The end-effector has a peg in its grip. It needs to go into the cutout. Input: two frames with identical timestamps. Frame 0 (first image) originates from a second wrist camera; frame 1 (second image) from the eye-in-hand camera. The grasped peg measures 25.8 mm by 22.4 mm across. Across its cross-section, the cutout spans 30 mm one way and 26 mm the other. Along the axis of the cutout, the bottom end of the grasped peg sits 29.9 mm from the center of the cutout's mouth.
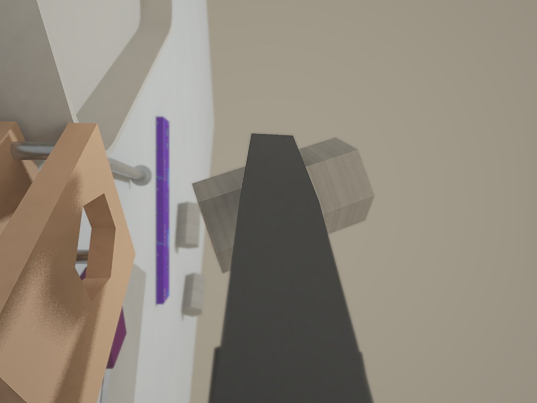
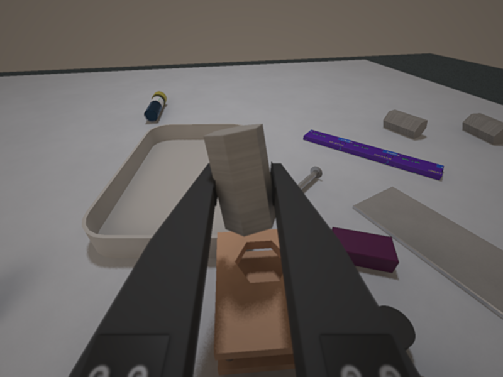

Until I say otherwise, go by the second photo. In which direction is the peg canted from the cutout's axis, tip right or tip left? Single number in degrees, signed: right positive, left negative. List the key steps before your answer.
Tip at [251, 221]
30 mm back along its center line: [239, 161]
If it were straight, that would be at [252, 169]
The difference has a component of 13.8 px left
At about 2.38 px/mm, that's 13.8 / 2.38 = 5.8 mm
Its tail end leans asin(5.8 / 30) = 11° that way, so its tip points right
So: 11

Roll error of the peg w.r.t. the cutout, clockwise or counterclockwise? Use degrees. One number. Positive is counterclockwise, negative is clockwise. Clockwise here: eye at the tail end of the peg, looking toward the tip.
12

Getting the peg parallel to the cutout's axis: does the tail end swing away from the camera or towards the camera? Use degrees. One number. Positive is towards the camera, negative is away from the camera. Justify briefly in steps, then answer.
If it were straight, the peg would be seen about 44° from end-on
It's seen about 62° from end-on
Its tail end leans 62 - 44 = 18° away from the camera, so its tip points towards the camera
So: 18
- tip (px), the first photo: [206, 228]
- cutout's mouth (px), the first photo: [98, 245]
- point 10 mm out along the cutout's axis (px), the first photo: [135, 245]
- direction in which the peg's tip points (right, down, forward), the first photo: [-0.93, 0.32, -0.19]
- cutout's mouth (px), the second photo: [261, 259]
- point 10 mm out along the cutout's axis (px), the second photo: [262, 248]
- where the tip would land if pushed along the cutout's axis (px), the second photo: [250, 259]
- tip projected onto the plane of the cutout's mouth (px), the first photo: [93, 227]

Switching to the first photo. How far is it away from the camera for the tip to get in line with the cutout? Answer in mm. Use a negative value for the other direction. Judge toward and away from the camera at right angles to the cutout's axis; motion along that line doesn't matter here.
3.9

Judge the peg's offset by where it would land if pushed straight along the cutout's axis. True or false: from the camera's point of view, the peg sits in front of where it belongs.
True
